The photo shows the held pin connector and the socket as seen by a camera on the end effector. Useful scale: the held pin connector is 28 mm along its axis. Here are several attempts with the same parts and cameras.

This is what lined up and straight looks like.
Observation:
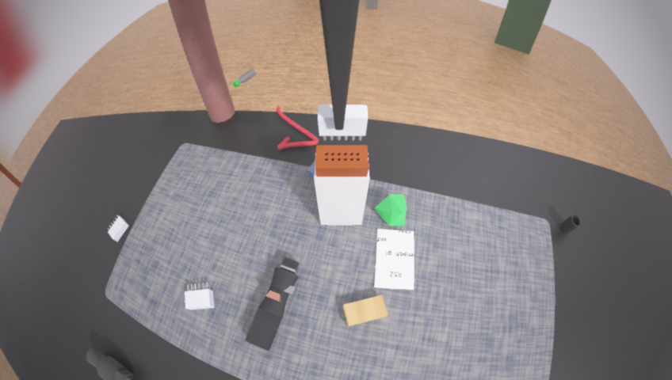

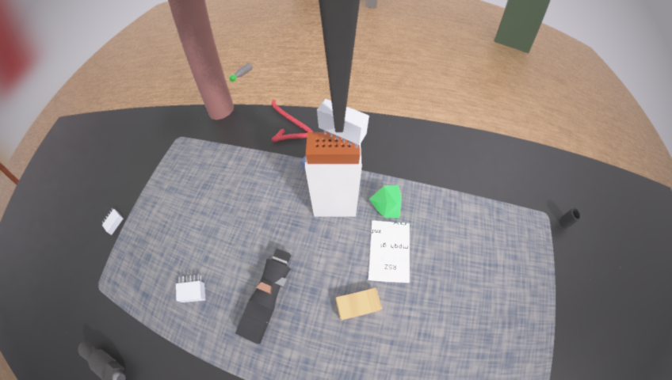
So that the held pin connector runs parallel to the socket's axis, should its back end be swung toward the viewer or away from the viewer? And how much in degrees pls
1° away

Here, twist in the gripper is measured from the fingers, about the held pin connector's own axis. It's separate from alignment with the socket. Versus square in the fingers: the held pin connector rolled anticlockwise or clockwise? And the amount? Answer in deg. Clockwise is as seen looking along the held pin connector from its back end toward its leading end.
28° clockwise

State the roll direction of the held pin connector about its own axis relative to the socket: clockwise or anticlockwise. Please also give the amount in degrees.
28° clockwise

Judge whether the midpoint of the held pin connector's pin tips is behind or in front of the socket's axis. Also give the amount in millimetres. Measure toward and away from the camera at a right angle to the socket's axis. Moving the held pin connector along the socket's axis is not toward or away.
8.1 mm in front
